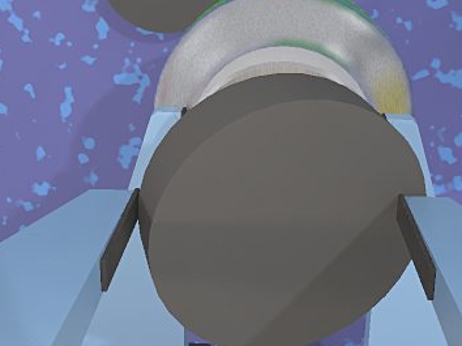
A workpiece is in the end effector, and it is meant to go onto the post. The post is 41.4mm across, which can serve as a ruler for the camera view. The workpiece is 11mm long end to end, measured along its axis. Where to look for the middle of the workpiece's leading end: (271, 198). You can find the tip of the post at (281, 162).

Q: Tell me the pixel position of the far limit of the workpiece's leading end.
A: (260, 308)
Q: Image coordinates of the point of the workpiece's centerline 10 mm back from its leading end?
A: (291, 230)
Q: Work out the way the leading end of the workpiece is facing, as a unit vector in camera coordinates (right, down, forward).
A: [-0.27, -0.41, 0.87]
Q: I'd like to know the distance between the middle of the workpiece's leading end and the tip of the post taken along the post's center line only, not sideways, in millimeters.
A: 28.1 mm
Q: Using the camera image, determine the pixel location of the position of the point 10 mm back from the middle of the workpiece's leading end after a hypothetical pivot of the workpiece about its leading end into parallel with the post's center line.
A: (270, 222)
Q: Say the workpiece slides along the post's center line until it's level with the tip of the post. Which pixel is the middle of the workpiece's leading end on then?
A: (275, 148)
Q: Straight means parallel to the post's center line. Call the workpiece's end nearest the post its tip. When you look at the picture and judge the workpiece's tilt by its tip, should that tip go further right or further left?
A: The tip should go further right.
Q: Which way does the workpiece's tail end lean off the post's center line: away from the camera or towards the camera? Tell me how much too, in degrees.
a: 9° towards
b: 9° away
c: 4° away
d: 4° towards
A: b
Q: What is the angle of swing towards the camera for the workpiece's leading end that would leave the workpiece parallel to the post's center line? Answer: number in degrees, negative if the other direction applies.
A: -9
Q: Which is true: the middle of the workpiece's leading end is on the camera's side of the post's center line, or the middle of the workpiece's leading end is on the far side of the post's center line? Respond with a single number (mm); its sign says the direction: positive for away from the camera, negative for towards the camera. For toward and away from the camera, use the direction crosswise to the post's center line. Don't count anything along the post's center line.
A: -2.8
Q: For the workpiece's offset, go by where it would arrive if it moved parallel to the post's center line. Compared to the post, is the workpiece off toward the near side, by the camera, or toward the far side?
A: Toward the near side, 2.8 mm.
